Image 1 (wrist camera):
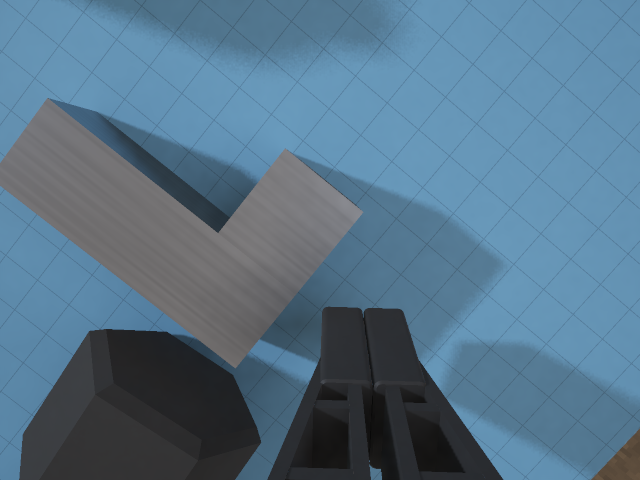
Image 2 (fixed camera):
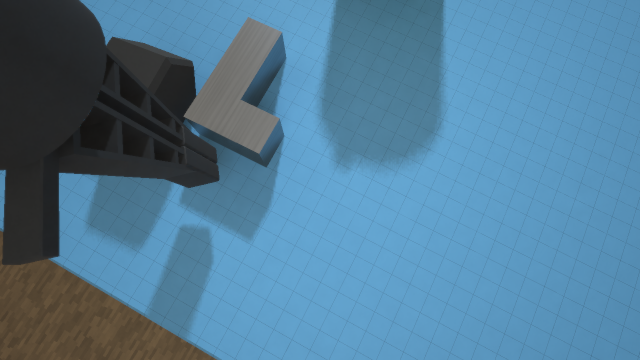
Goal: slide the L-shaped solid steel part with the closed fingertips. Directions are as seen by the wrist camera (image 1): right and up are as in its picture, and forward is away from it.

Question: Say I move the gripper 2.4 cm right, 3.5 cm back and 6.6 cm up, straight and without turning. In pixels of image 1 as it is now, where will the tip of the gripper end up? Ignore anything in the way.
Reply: (493, 47)

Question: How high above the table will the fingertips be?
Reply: 5.2 cm

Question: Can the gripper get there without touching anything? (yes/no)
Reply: yes

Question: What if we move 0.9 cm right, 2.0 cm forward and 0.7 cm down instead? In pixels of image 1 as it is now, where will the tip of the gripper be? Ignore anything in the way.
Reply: (386, 353)

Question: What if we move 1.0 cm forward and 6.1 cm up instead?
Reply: (358, 121)

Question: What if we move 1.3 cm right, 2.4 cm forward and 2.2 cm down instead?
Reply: (398, 401)
